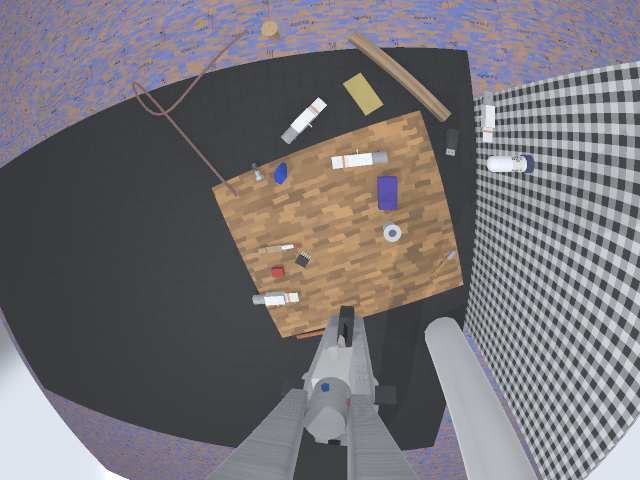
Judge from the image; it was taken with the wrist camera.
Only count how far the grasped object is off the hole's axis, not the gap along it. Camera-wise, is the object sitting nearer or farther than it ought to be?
farther

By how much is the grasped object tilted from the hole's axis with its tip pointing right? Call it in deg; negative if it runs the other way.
3

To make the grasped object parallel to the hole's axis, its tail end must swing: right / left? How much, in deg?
3 degrees right

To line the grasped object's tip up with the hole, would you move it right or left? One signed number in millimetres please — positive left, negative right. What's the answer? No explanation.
-0.2

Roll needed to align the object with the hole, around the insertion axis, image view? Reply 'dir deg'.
cw 12

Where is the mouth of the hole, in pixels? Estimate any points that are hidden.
(345, 336)

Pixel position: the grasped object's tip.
(343, 346)

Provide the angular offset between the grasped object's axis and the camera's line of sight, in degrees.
23

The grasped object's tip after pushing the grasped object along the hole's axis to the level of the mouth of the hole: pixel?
(344, 344)

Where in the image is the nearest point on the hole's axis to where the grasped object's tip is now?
(344, 338)
